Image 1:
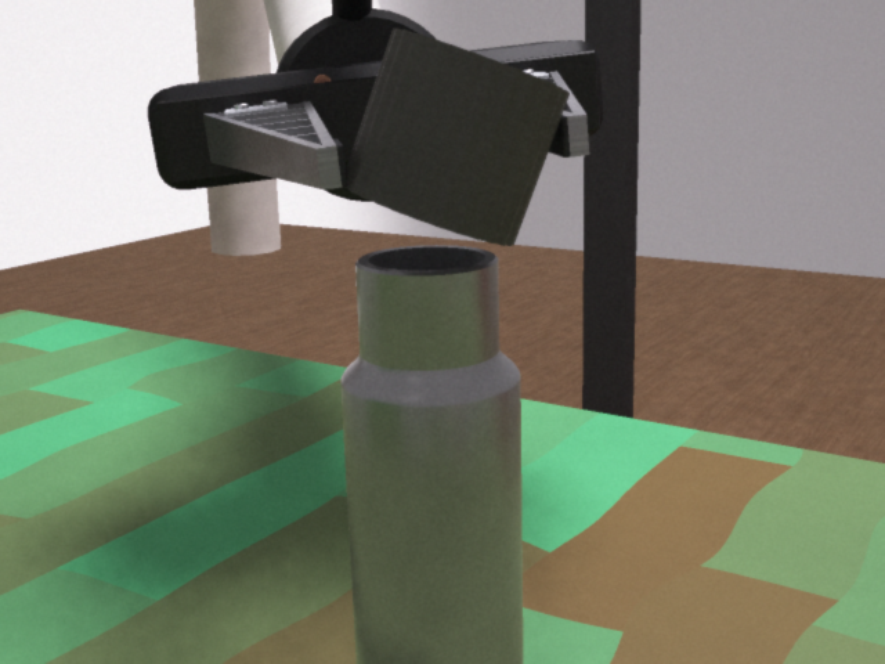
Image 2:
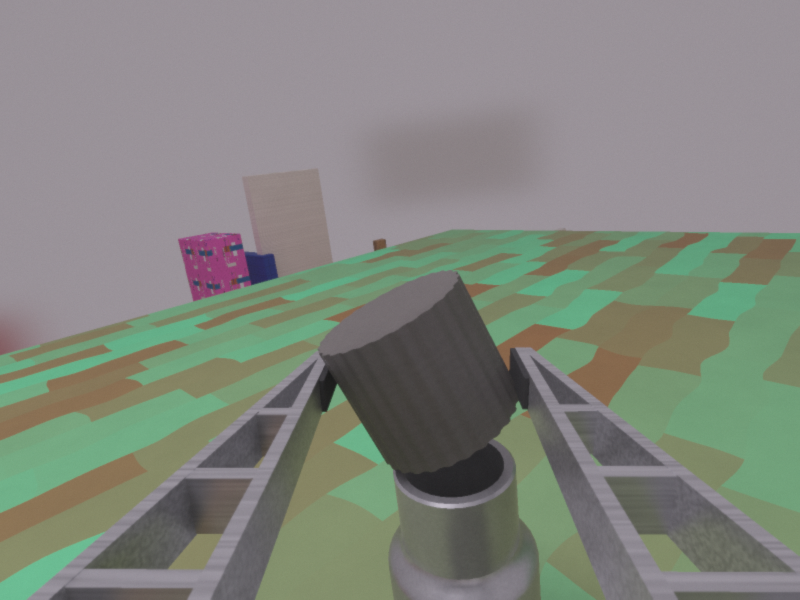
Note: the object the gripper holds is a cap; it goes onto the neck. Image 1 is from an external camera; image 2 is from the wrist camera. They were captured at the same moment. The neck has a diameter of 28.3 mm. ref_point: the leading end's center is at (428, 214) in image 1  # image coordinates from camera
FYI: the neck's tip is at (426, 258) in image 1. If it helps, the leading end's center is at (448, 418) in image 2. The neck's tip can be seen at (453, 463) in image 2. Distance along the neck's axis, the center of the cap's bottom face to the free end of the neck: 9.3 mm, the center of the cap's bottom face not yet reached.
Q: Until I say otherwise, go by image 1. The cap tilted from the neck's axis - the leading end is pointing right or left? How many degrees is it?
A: left, 21°
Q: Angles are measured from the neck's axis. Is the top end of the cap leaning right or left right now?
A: Right
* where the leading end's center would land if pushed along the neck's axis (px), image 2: (452, 453)
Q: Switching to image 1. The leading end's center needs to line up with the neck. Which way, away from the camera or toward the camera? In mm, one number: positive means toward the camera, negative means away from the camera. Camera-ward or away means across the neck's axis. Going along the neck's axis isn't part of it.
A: -3.9
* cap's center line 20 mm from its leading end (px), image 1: (463, 113)
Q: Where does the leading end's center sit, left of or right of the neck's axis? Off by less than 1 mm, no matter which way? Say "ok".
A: ok
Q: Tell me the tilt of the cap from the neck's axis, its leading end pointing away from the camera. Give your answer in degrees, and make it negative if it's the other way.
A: -3
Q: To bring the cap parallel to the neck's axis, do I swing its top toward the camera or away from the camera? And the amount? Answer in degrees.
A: toward, 3°
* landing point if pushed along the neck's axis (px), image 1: (429, 261)
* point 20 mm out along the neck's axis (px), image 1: (423, 155)
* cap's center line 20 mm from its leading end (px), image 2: (408, 348)
